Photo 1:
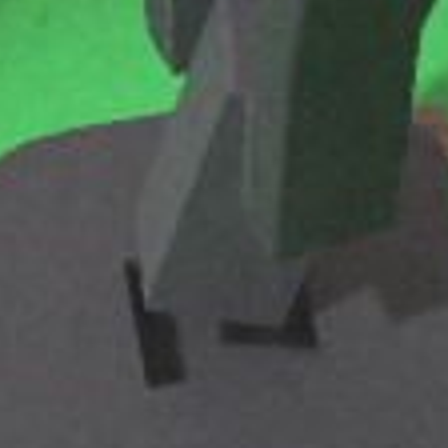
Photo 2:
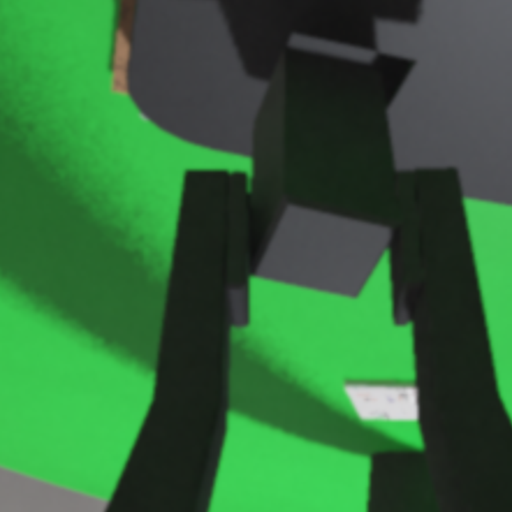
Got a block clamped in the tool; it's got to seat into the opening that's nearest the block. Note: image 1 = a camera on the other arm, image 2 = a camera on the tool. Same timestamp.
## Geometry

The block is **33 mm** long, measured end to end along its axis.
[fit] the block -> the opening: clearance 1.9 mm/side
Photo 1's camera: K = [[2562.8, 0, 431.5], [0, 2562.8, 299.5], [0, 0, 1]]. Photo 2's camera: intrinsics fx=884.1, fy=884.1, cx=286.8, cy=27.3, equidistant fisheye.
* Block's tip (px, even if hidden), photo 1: (206, 272)
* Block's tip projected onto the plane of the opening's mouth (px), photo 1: (208, 289)
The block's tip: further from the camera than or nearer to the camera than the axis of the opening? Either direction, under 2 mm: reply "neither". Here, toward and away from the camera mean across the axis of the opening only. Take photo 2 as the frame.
neither
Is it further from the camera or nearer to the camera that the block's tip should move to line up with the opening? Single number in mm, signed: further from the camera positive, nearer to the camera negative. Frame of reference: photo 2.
-0.3
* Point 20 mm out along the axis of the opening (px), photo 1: (204, 178)
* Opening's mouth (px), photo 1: (221, 308)
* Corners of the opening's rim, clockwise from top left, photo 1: (122, 261), (291, 231), (323, 356), (147, 389)
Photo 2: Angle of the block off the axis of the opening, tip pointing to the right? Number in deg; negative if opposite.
-5
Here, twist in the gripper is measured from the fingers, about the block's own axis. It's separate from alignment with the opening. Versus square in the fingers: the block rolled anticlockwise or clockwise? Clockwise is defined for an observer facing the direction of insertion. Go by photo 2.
Clockwise
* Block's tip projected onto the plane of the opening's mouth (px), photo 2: (317, 80)
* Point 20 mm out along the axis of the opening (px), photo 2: (328, 198)
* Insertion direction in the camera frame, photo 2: [0.10, -0.79, 0.61]
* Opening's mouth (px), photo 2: (338, 81)
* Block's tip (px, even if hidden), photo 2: (316, 95)
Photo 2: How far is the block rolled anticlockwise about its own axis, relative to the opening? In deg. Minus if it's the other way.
-5
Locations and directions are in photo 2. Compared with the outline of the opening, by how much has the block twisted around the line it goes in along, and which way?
Clockwise, 5°.
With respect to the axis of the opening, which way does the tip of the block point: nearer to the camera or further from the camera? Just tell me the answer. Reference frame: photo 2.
Further
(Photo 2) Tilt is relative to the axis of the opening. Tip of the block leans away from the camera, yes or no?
Yes
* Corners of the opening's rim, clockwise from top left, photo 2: (292, 33), (417, 60), (379, 123), (266, 100)
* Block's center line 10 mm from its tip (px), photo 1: (232, 208)
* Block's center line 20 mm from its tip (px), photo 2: (320, 184)
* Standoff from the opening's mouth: 2.7 mm
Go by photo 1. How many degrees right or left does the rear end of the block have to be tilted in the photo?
21° left.
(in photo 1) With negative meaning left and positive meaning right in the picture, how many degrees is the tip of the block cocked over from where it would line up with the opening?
-21°
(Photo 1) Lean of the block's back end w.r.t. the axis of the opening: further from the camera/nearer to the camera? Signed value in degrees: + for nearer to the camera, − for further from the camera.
0
